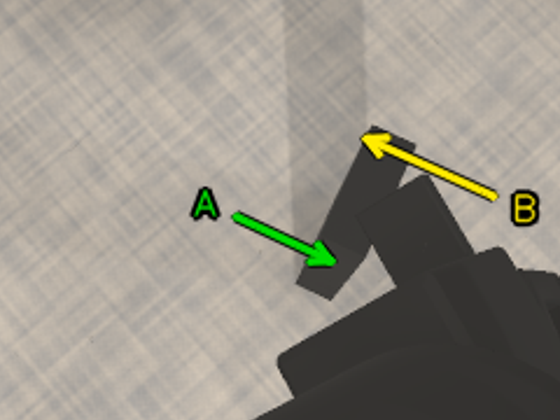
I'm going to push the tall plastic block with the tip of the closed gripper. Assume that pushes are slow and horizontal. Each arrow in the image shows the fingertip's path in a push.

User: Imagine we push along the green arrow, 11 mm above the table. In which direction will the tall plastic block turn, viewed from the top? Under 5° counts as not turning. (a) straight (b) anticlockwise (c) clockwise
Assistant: b

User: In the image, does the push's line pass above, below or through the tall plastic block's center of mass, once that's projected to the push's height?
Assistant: Below it

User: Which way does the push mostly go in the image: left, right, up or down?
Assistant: right
